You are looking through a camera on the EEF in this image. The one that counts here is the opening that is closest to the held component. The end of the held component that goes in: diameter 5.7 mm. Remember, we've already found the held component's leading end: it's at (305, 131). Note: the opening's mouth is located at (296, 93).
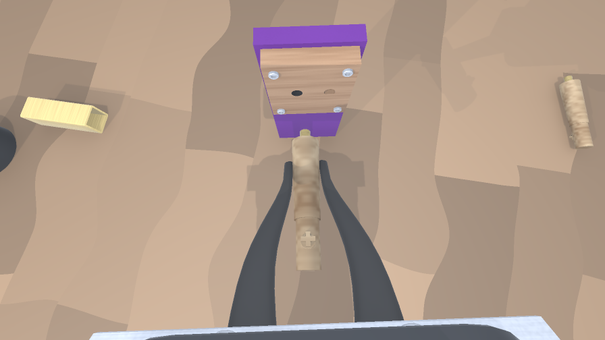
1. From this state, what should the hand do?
Tilt the held component's tail end 11° away from the camera, pivoting on its tip. Shift the held component 3.7 mm left and 2.1 mm toward the camera. Then guide it straight in.
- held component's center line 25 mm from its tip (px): (306, 174)
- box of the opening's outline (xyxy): [291, 90, 302, 96]
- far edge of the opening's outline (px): (297, 96)
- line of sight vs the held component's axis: 57°
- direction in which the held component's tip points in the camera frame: [-0.02, -0.91, 0.41]
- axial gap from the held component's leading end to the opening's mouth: 22.0 mm
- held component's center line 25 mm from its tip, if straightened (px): (306, 176)
